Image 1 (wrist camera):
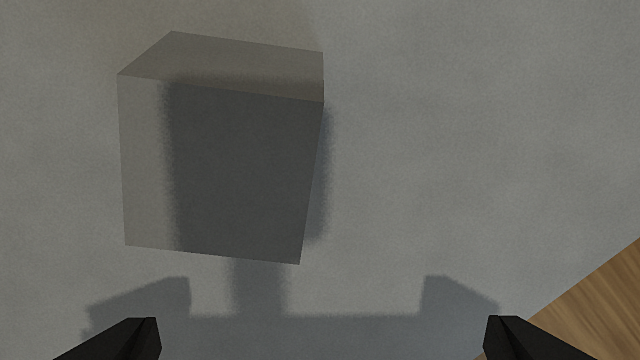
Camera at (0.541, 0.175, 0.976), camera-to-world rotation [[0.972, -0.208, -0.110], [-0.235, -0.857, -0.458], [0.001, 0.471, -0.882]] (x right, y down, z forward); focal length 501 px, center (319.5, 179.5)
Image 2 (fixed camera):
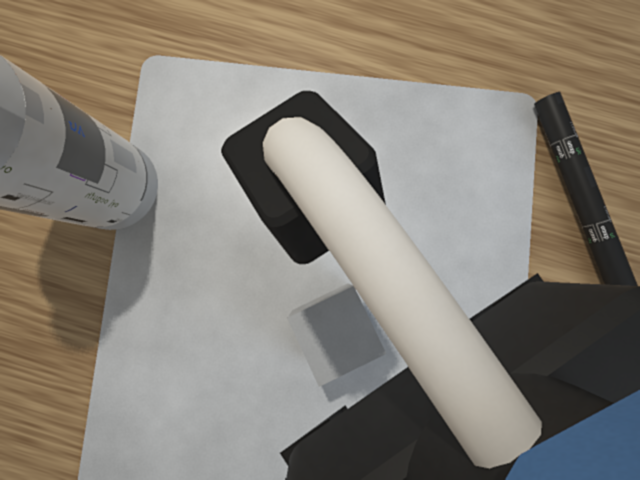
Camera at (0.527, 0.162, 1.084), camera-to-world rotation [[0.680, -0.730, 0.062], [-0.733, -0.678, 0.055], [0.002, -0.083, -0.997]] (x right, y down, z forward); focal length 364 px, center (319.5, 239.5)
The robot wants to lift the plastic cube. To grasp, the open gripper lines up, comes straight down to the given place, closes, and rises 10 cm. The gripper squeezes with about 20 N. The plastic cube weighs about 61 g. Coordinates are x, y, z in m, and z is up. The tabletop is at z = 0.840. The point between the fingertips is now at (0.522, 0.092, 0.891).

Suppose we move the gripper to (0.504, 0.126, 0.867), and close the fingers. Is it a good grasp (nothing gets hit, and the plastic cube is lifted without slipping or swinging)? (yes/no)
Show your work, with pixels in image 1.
Open fingertips: (68, 173) and (373, 171)
Their height above the table: 0.027 m
Way in: clear.
The fingers overlap it by 0.014 m from their tips.
Width at the pads: 0.042 m
Once gripped, the pads press on it about 10° from head-on.
Weight: about 61 g
Center of mass: (231, 141), 0.006 m horizontally from the middle of where it's gripped
The pads can hold that.
Answer: yes

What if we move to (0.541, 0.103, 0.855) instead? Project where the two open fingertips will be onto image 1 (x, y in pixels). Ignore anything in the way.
(243, 196) and (513, 194)

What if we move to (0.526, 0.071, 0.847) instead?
(235, 275) and (466, 274)

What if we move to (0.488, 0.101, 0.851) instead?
(80, 231) and (329, 230)

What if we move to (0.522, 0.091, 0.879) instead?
(173, 299) and (471, 297)

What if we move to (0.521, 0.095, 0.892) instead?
(151, 325) and (484, 324)

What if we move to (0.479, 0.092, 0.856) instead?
(59, 271) and (308, 270)
